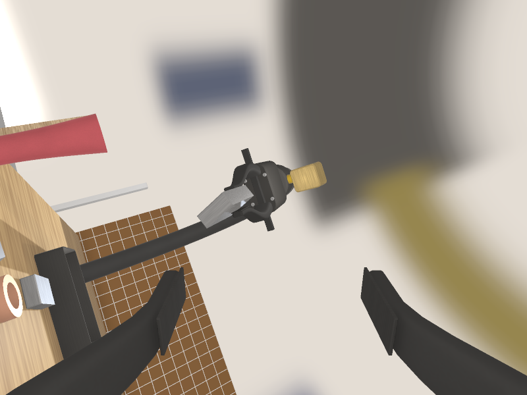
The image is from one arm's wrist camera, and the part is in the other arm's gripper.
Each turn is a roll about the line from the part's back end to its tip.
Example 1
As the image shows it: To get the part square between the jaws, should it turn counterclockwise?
No

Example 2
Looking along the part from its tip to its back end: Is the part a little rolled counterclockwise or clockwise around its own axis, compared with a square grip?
Counterclockwise

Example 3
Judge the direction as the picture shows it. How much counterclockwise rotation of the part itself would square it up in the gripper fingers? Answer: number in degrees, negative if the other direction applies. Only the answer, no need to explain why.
-23
